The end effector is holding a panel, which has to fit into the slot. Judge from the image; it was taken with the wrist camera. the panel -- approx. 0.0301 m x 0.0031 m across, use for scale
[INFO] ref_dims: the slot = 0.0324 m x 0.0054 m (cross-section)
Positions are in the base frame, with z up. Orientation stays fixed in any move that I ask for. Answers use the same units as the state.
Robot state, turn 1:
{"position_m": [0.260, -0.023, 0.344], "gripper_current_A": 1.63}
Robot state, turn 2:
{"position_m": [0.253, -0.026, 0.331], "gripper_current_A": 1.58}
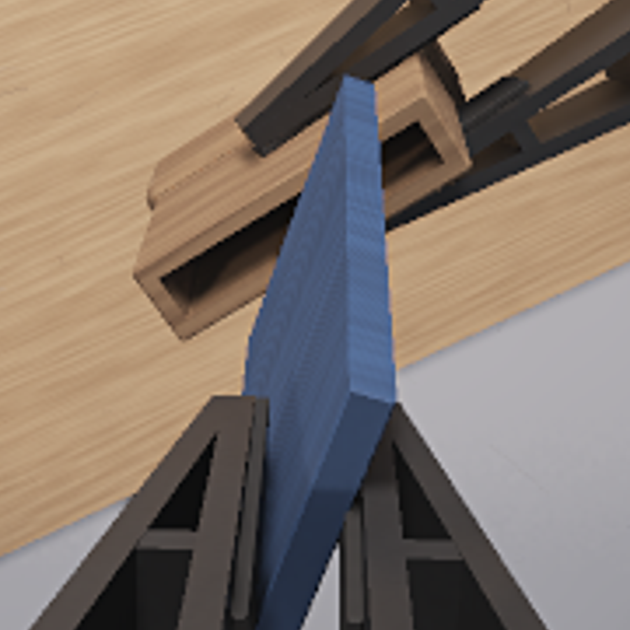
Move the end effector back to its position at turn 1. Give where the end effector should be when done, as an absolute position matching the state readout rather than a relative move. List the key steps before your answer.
Now at [0.253, -0.026, 0.331]
Move by [0.007, 0.003, 0.013]
x: 0.253 + 0.007 = 0.260
y: -0.026 + 0.003 = -0.023
z: 0.331 + 0.013 = 0.344
Answer: [0.260, -0.023, 0.344]
